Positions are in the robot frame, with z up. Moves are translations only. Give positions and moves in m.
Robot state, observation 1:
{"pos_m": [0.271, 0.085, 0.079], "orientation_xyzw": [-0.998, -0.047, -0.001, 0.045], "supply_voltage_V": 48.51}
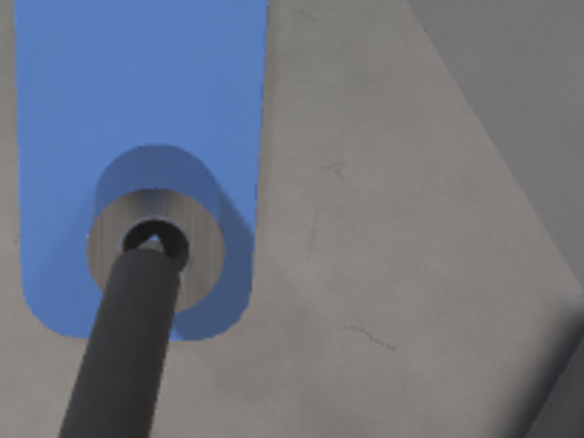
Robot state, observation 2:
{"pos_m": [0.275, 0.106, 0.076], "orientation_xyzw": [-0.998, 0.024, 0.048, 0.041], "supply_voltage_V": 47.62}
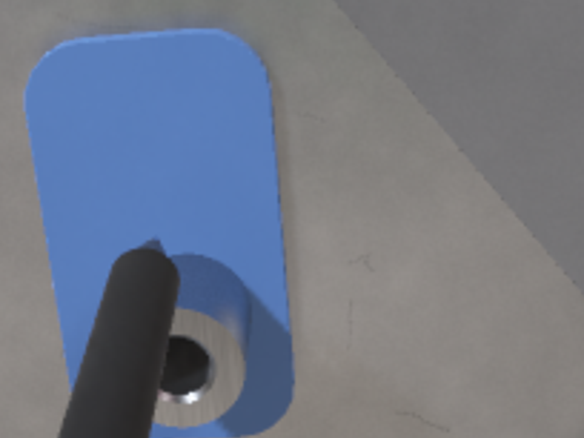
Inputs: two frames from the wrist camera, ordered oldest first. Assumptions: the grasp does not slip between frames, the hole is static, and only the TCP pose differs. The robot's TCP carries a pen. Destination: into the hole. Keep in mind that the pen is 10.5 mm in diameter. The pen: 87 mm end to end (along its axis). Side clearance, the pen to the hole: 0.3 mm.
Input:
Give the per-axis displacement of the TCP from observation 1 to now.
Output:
[0.004, 0.021, -0.003]
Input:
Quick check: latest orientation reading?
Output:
[-0.998, 0.024, 0.048, 0.041]
